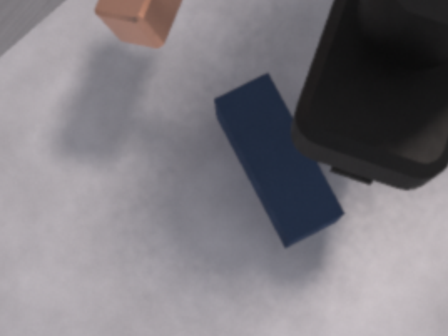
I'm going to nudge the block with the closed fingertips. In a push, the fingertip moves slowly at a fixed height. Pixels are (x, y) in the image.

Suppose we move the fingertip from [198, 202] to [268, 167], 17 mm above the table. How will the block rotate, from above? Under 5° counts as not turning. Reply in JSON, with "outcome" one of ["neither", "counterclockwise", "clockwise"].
{"outcome": "neither"}
